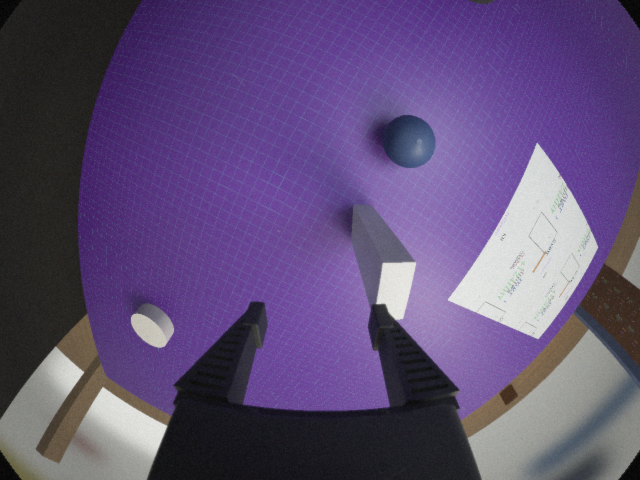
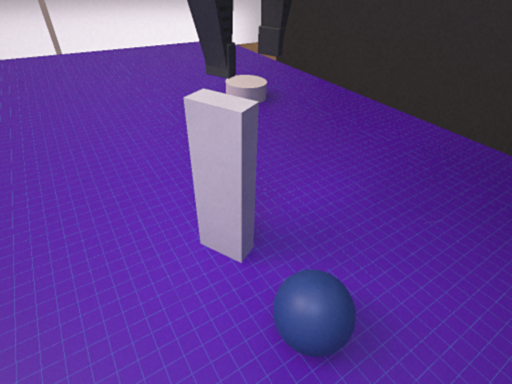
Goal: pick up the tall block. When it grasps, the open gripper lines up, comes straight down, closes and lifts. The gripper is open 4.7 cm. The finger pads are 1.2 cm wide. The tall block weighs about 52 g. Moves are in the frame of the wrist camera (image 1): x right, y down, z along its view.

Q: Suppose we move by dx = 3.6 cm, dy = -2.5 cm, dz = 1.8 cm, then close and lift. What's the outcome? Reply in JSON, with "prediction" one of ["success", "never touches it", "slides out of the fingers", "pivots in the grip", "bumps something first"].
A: {"prediction": "success"}

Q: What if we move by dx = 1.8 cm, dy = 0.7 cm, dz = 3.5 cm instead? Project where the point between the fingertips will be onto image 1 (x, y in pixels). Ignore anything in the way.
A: [349, 308]

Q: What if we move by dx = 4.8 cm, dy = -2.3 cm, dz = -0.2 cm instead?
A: [423, 264]

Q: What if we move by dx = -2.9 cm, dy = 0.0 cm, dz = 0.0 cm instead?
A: [255, 315]

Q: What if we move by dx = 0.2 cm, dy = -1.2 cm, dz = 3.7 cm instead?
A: [322, 278]

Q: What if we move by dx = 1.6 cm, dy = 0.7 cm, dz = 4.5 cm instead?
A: [343, 304]

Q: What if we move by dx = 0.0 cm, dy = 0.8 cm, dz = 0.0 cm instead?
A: [318, 333]

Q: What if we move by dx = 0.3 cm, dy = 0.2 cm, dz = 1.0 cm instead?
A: [325, 312]

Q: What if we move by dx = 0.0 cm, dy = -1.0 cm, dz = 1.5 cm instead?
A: [318, 287]
